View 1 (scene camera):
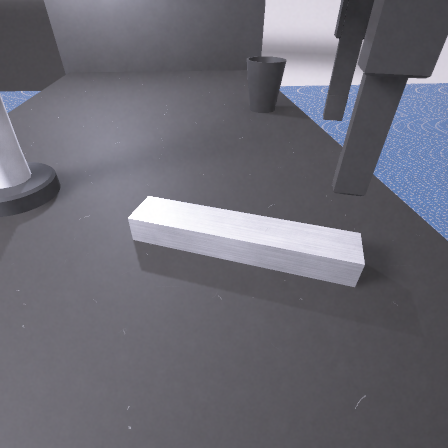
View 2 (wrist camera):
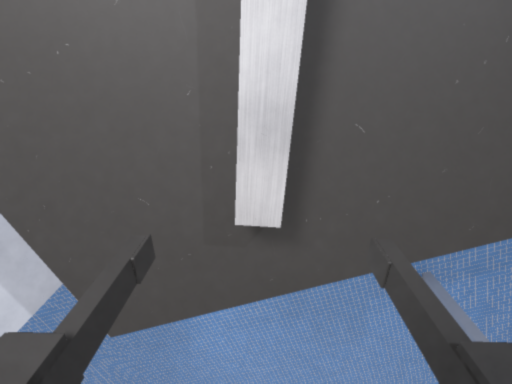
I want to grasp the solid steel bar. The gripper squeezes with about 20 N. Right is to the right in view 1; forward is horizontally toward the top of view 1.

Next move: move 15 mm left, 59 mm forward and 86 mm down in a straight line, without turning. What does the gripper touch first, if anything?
The solid steel bar
